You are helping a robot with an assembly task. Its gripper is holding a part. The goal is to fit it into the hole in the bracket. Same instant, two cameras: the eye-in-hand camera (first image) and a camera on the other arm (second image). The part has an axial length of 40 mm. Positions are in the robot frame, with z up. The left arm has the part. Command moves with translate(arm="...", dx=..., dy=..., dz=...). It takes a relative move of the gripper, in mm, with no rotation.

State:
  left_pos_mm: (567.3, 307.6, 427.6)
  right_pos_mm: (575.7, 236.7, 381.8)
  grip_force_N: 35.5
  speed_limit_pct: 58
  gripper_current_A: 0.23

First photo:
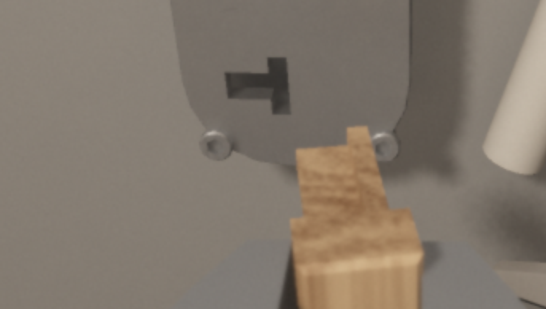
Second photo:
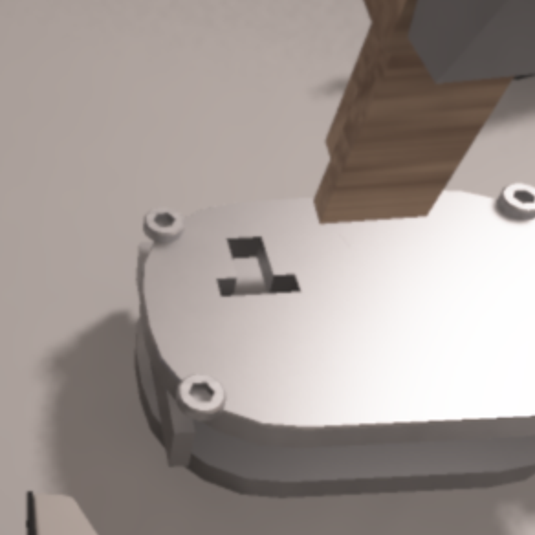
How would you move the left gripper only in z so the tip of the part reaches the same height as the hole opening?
translate(arm="left", dx=0.0, dy=0.0, dz=-34.1)
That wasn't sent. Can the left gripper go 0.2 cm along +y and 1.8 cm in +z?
translate(arm="left", dx=0.0, dy=2.0, dz=18.0)
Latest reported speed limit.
58%
